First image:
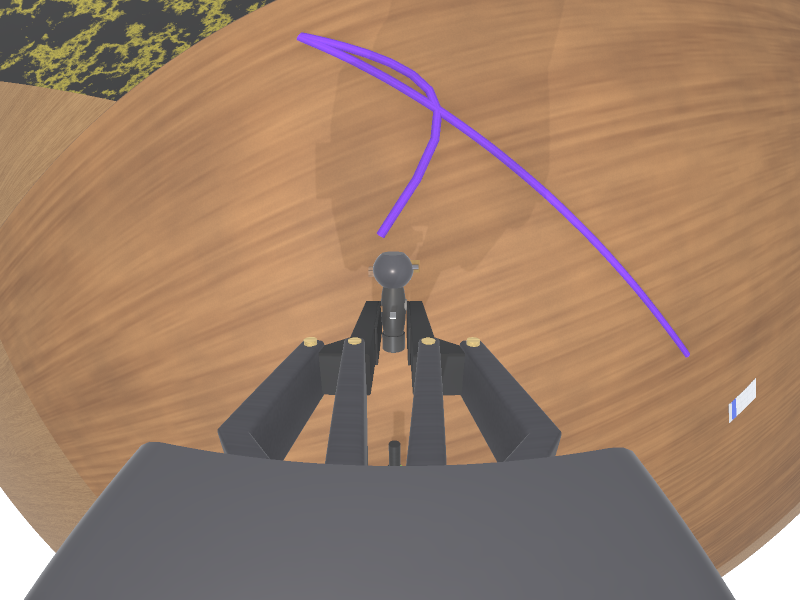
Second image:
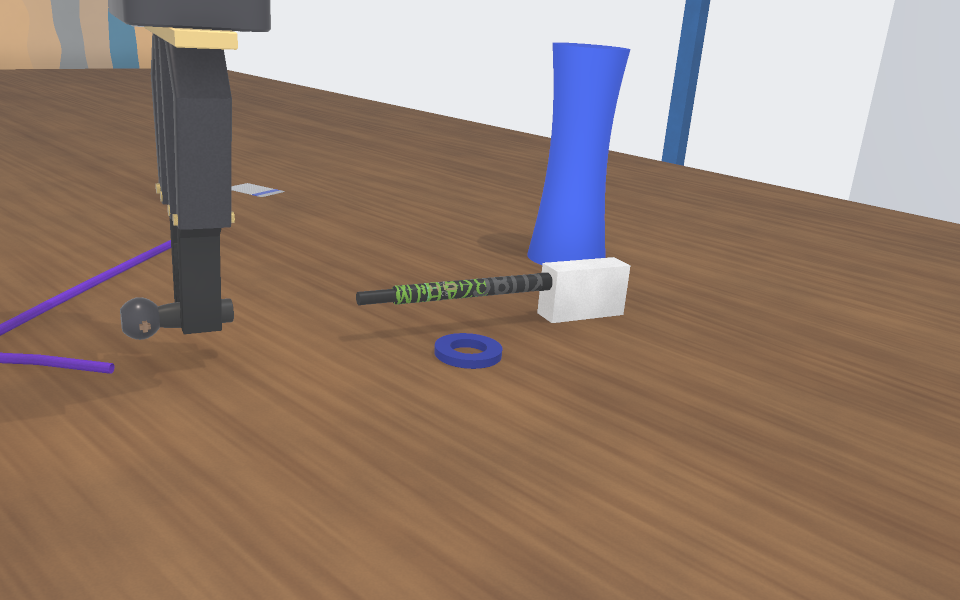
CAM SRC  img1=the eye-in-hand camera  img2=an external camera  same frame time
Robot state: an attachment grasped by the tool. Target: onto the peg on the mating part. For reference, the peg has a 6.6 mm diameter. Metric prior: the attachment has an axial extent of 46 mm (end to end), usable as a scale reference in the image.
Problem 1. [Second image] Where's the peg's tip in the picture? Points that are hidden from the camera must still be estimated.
(358, 298)

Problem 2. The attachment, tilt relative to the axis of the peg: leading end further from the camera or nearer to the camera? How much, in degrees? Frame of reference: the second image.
0 deg

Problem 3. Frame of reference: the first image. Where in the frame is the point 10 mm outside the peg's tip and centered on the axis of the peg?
(394, 430)

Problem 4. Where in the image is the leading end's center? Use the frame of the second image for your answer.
(231, 310)

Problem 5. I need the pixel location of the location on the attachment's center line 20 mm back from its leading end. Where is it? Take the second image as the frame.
(185, 314)

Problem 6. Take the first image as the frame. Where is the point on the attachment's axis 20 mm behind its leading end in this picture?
(393, 308)

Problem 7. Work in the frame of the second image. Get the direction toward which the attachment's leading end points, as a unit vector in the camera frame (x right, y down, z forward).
[0.90, -0.09, 0.43]

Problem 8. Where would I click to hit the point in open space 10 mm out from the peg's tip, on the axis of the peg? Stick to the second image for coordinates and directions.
(338, 300)

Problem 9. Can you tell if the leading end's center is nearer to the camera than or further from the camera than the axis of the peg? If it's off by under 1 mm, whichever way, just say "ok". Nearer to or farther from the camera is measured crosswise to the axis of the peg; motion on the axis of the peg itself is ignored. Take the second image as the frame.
ok

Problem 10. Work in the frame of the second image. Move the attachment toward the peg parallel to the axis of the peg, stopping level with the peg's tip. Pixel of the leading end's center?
(358, 298)

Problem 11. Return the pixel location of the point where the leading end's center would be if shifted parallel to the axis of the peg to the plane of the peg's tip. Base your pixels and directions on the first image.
(394, 444)

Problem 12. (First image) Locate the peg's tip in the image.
(394, 444)

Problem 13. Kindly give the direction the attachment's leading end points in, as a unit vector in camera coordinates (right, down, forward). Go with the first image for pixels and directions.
[0.00, 0.96, 0.30]

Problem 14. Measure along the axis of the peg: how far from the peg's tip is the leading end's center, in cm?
6.0 cm

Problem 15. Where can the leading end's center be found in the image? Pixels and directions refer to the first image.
(393, 348)
